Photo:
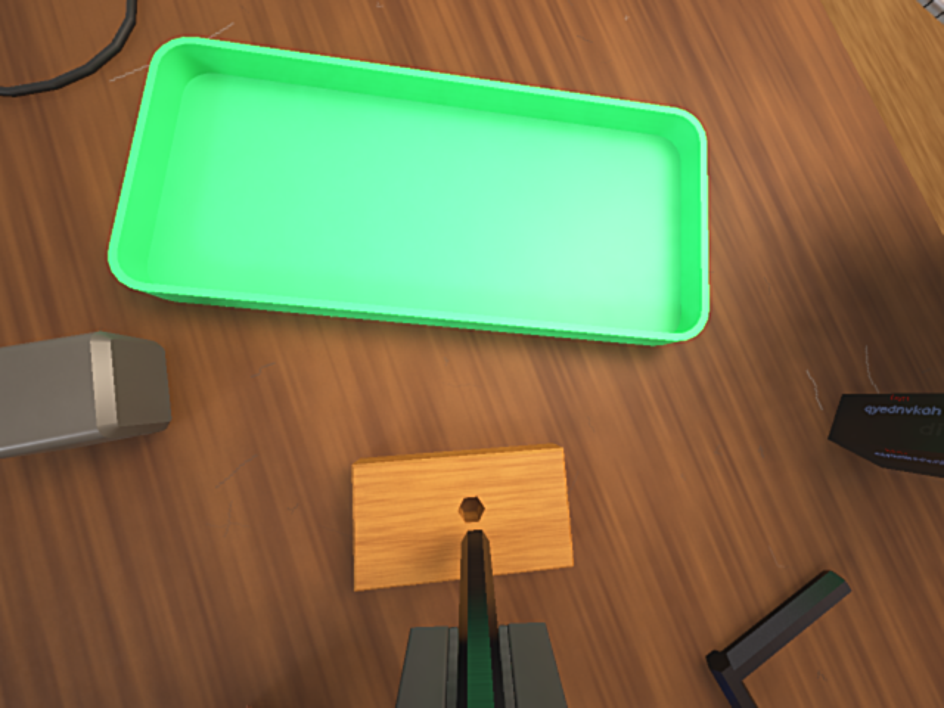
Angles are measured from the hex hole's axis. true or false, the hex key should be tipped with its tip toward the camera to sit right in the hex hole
false

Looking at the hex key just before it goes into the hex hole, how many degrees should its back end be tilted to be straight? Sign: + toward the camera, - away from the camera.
+11°

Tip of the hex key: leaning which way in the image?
Right

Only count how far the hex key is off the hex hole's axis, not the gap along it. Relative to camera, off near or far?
Far

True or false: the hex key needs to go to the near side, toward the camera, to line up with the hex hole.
True
